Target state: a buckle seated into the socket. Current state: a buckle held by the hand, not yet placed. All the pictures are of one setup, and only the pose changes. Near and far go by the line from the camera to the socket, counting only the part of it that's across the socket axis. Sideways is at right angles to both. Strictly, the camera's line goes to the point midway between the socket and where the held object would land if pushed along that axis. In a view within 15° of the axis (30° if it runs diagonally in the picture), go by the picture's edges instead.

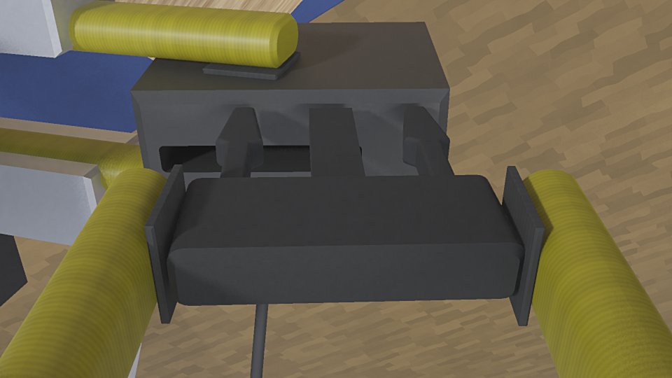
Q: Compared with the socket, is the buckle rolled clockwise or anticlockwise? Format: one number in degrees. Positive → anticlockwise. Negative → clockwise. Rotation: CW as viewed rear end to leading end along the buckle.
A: -2

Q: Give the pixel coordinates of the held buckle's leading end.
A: [330, 120]

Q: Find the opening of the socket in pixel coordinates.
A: [260, 158]

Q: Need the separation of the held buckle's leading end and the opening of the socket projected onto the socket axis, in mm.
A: 3.0 mm

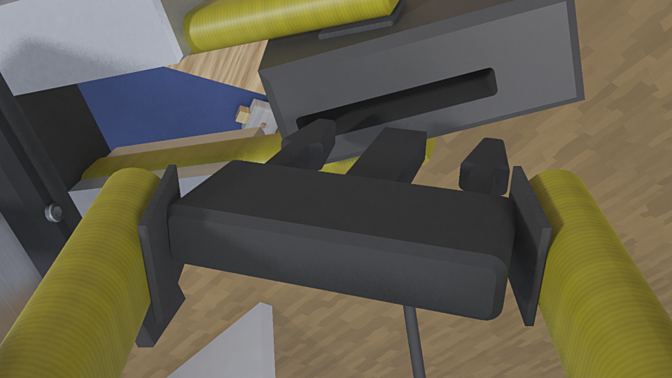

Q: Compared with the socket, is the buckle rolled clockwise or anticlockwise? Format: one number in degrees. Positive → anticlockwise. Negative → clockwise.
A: -16

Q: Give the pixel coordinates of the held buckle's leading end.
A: [405, 142]

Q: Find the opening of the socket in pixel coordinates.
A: [395, 106]

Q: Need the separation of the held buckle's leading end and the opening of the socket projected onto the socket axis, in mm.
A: 9.2 mm

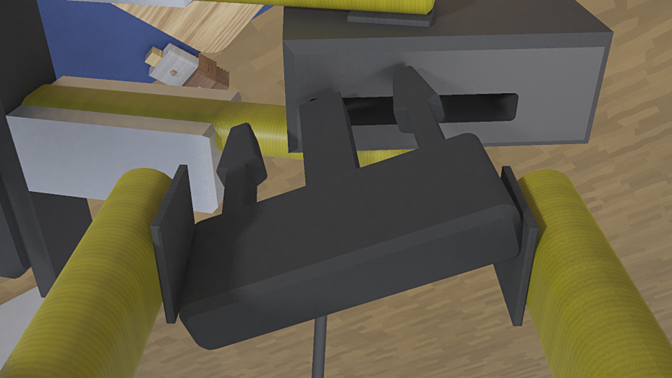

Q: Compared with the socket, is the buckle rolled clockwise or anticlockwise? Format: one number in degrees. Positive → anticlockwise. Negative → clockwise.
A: 18

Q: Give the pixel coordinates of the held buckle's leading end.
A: [323, 109]

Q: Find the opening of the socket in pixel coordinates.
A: [413, 110]

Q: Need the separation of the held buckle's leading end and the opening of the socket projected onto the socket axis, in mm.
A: 2.6 mm

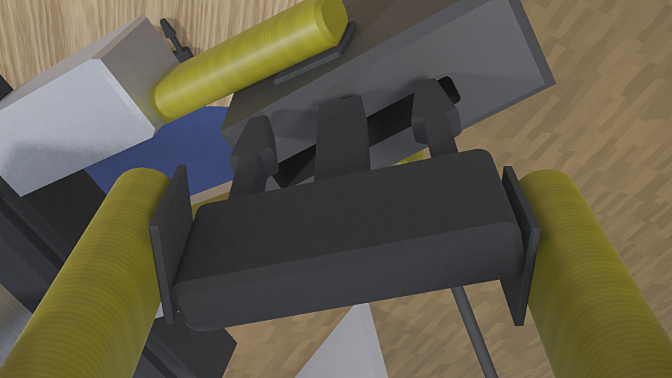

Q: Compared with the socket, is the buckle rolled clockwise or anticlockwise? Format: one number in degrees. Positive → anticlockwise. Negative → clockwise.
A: -16

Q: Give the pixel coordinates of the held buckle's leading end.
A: [343, 111]

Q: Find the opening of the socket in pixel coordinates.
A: [361, 135]

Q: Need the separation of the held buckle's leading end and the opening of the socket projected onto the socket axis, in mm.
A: 2.9 mm

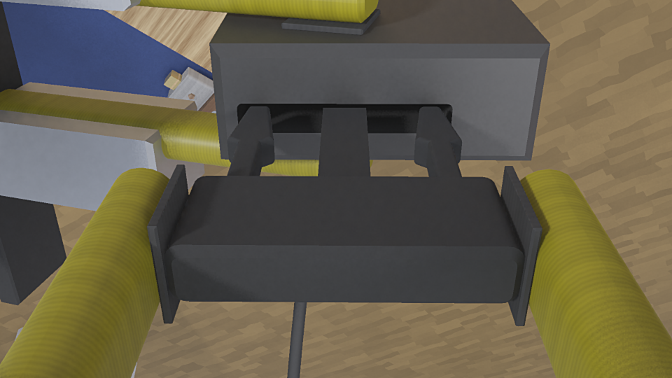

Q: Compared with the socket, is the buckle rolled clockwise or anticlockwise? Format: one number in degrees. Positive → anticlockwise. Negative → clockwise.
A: 0

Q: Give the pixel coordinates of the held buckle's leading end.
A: [344, 119]

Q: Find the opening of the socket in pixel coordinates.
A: [344, 118]

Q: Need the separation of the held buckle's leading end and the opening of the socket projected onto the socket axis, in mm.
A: 0.5 mm

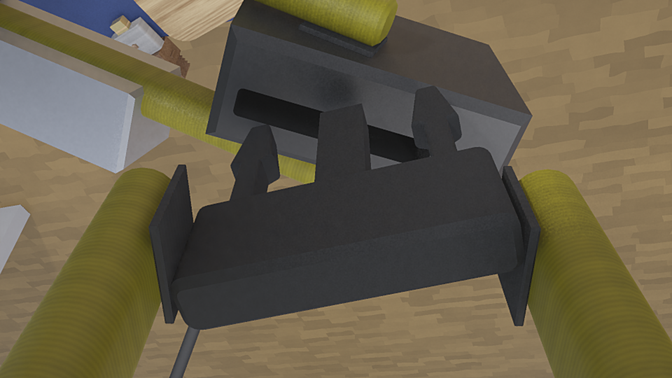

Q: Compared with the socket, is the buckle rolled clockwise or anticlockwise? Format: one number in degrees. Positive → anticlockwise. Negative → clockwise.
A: 32

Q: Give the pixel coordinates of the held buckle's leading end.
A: [344, 119]

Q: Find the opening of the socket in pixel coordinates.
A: [334, 129]

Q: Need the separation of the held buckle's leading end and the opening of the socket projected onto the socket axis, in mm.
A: 5.0 mm

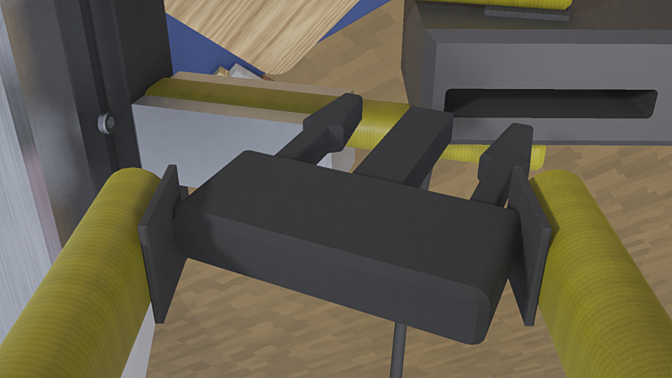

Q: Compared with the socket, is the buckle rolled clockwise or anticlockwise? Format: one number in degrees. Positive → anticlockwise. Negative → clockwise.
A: 0

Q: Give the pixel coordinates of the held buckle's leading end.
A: [432, 121]

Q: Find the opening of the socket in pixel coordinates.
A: [549, 103]

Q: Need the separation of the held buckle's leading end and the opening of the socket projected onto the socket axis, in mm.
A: 6.7 mm

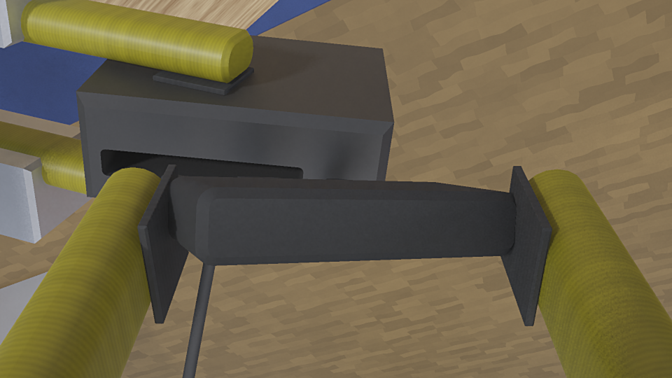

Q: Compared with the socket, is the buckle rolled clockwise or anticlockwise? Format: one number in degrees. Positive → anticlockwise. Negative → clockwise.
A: -3

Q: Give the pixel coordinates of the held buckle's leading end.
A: [256, 190]

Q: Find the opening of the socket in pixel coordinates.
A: [202, 171]

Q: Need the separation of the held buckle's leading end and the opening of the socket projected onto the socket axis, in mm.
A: 7.2 mm
